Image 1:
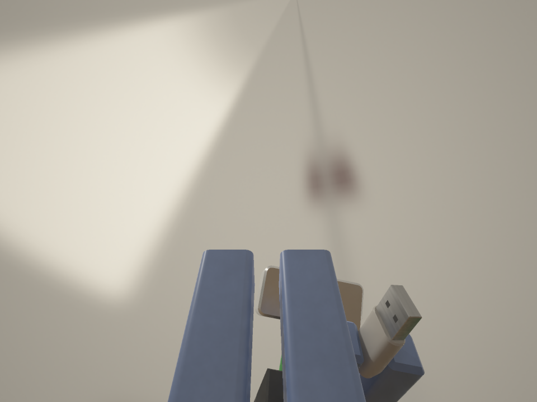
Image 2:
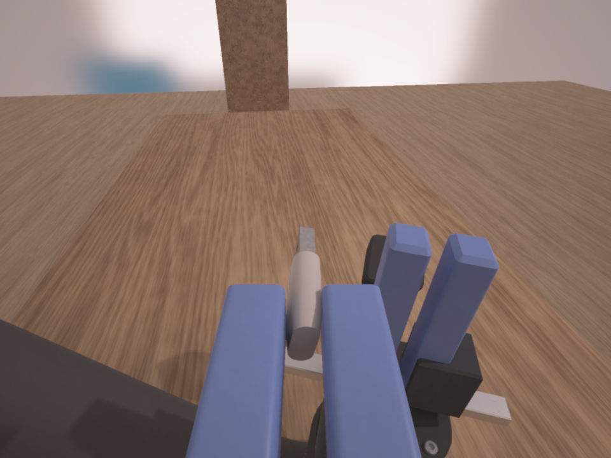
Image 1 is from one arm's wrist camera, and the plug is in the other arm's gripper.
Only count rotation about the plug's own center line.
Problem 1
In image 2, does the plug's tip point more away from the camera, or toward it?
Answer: away
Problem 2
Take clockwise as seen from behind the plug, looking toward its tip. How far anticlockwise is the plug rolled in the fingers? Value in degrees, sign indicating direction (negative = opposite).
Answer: -11
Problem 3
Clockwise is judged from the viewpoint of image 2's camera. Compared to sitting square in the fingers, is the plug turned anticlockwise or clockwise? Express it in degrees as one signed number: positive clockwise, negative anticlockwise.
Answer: +11
